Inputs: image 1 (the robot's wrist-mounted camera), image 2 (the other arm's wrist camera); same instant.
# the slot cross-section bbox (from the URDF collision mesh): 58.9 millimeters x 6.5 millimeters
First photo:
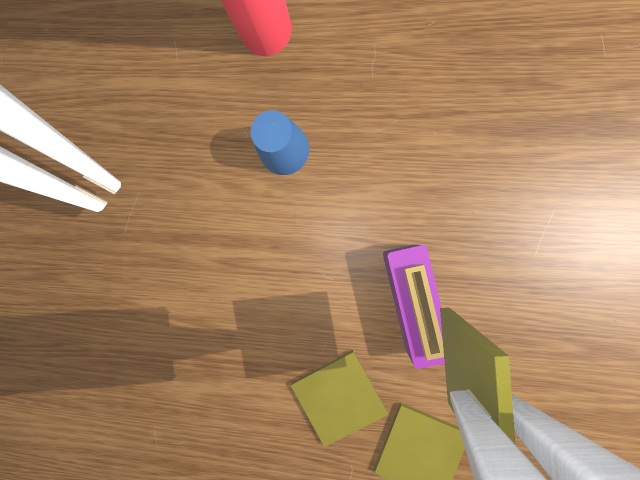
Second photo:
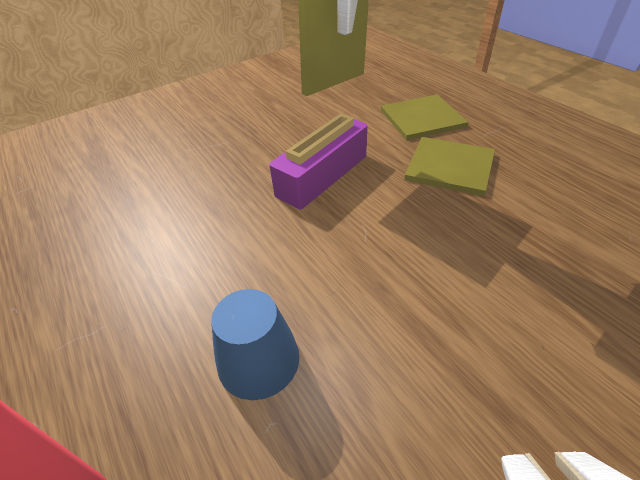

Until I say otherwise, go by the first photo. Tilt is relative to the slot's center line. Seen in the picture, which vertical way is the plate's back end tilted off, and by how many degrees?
Down, 4°

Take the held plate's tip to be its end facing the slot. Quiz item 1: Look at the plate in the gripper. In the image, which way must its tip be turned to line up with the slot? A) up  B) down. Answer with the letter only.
B

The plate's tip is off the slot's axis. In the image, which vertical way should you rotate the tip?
Down

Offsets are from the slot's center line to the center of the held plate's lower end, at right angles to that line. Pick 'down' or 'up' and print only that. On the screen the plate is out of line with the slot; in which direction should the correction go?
up

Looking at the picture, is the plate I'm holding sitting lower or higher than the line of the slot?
lower

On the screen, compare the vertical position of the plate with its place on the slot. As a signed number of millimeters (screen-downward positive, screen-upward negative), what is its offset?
+17 mm

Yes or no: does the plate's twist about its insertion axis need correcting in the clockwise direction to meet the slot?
No

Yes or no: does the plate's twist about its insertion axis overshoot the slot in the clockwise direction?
Yes

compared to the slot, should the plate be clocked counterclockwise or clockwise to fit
counterclockwise

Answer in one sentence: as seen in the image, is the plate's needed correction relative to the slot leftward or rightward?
Its needed correction is leftward.
